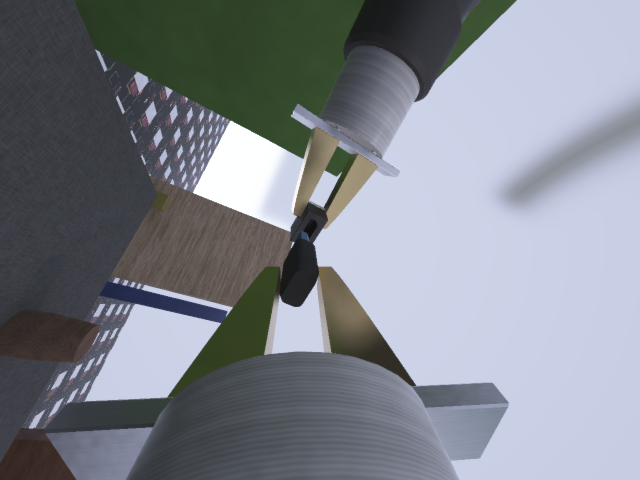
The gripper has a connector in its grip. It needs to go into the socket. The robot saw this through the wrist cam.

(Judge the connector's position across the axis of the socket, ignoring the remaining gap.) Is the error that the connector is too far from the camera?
No
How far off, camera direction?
5 mm too close to the camera.
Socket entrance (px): [308, 230]
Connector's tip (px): [299, 244]
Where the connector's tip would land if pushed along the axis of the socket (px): [298, 226]
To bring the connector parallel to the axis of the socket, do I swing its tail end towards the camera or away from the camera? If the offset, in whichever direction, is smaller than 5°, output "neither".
Away
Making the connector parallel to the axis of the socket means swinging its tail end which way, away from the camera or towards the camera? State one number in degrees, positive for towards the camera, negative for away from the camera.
-10
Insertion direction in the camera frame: [-0.10, -0.53, 0.84]
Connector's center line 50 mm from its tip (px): [298, 283]
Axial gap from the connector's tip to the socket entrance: 27 mm
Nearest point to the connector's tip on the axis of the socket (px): [311, 249]
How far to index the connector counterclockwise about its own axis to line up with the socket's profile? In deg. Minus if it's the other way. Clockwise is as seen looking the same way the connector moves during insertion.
0
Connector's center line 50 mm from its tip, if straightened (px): [301, 296]
